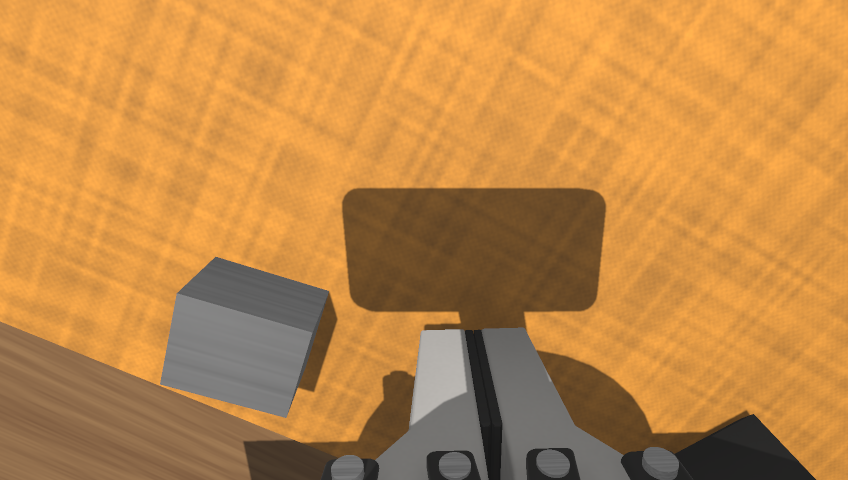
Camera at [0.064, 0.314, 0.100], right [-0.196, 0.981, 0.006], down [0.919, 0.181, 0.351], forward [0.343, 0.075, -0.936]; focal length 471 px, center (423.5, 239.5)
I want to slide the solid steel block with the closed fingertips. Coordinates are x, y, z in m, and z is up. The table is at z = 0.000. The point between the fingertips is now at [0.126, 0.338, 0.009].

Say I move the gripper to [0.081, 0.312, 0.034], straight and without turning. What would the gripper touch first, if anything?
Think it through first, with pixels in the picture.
Path of the gripper's tip: [472, 364] to [390, 183]
Height above the table: 0.009 m to 0.034 m
Nothing is in the way.
Answer: Nothing
